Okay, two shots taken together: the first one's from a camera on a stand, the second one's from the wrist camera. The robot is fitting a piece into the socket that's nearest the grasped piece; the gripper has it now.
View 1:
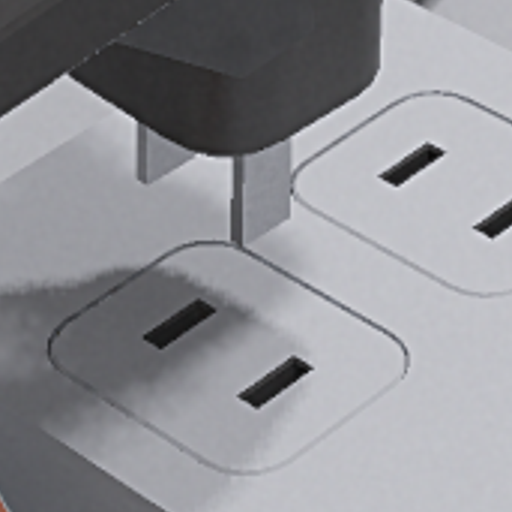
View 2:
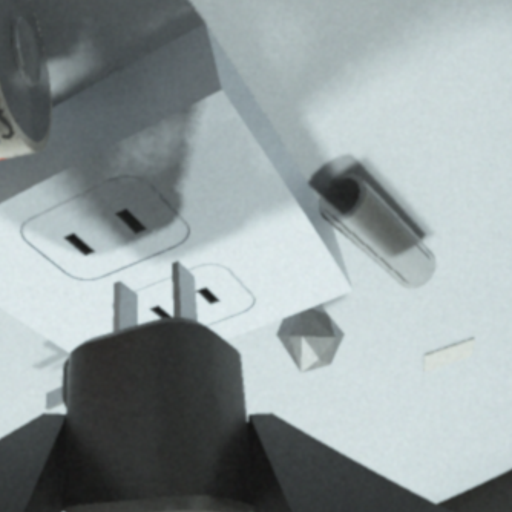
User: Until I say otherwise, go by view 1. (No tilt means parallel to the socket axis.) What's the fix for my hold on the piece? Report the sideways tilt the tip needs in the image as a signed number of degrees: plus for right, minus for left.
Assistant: 4.1°

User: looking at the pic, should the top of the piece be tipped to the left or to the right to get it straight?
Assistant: left

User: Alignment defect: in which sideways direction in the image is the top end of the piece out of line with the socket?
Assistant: Right

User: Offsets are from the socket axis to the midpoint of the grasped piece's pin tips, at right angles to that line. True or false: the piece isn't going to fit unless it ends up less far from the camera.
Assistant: True

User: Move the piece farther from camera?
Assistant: No

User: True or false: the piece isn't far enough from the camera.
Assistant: False

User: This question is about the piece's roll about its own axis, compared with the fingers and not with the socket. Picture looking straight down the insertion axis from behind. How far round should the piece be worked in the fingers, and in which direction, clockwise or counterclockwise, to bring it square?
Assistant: 31.1° clockwise

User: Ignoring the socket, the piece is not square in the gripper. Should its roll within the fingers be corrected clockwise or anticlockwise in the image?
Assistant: Clockwise

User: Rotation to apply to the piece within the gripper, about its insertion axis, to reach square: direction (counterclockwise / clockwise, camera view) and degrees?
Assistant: clockwise, 31.1°
